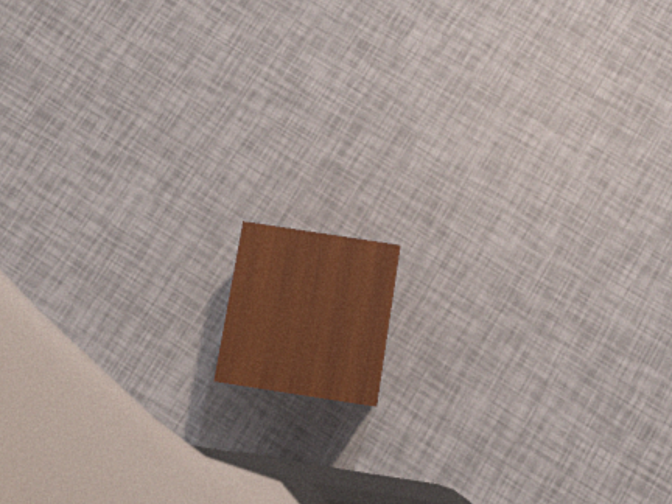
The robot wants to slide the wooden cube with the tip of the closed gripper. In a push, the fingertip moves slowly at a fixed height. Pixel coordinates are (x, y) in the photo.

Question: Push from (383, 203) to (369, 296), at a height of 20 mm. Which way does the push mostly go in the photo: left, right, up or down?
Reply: down

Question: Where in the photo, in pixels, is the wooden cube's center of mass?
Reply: (312, 318)

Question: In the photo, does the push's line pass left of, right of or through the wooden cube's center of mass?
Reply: Right of it

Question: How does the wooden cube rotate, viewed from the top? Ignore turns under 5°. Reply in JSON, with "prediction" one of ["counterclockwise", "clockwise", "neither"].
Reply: {"prediction": "clockwise"}
